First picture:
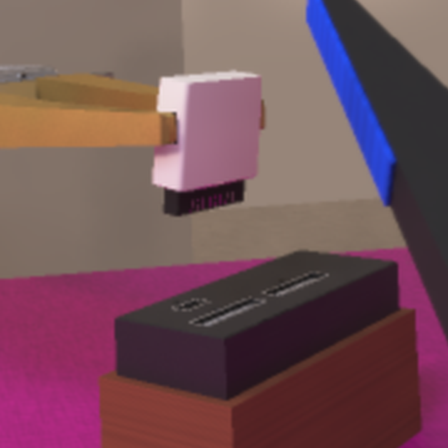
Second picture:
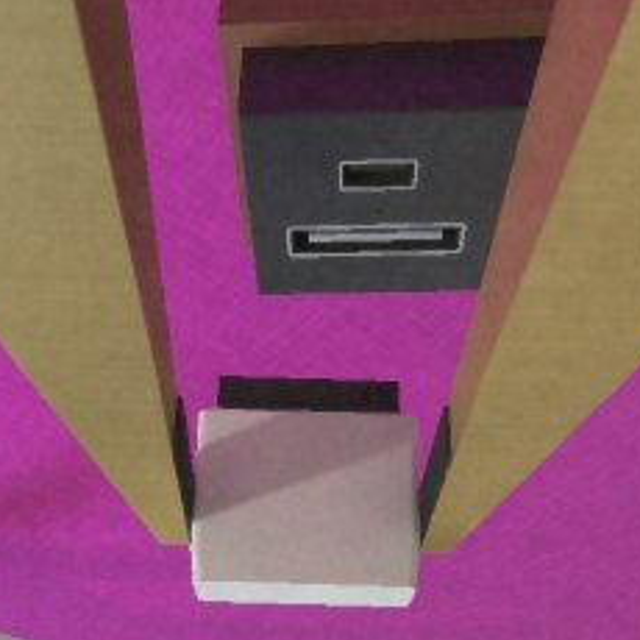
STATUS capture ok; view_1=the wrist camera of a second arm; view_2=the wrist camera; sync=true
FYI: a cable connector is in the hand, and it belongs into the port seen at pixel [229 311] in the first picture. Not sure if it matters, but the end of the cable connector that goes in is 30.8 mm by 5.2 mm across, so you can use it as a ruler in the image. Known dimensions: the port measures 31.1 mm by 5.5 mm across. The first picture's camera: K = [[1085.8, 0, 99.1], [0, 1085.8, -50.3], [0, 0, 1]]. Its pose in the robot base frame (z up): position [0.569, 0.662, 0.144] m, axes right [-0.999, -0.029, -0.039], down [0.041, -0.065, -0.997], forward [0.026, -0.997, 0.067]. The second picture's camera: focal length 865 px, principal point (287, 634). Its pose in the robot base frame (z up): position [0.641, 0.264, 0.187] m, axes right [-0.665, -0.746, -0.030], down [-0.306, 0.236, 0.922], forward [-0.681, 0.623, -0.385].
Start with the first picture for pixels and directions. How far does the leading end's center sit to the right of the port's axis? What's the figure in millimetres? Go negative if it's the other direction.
-5.8
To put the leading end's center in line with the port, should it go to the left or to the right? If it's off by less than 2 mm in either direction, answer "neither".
Right
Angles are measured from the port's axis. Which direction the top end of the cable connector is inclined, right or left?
It is inclined to the right.
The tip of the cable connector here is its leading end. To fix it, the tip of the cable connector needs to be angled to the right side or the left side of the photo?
It needs to be angled to the right side.
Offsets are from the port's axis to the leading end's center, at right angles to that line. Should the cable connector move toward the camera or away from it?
away
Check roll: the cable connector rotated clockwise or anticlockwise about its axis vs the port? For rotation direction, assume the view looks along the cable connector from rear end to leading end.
Clockwise
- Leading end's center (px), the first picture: (204, 207)
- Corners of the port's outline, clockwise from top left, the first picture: (191, 322), (249, 298), (265, 301), (207, 325)
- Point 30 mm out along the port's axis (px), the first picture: (224, 208)
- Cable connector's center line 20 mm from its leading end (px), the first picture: (208, 138)
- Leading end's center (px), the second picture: (308, 385)
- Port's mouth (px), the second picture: (375, 240)
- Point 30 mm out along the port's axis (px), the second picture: (376, 370)
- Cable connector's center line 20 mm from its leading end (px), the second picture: (306, 492)
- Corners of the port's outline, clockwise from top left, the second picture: (290, 230), (461, 226), (458, 250), (292, 253)
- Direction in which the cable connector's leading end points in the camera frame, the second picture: [0.03, -0.97, 0.26]
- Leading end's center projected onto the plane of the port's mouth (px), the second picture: (312, 245)
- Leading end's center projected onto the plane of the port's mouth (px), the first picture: (209, 321)
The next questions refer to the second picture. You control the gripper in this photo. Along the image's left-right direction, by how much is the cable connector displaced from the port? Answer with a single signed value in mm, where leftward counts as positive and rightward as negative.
+11.7 mm
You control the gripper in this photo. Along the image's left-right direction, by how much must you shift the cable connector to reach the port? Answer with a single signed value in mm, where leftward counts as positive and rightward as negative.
-11.7 mm
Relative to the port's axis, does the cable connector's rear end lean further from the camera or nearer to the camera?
Further
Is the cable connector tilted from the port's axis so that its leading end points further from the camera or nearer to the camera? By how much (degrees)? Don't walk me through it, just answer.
7.6° nearer
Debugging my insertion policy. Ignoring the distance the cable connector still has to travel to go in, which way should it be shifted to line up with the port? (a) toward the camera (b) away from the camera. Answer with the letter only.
a
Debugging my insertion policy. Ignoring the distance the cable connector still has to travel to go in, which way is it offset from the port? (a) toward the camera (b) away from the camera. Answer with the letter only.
b
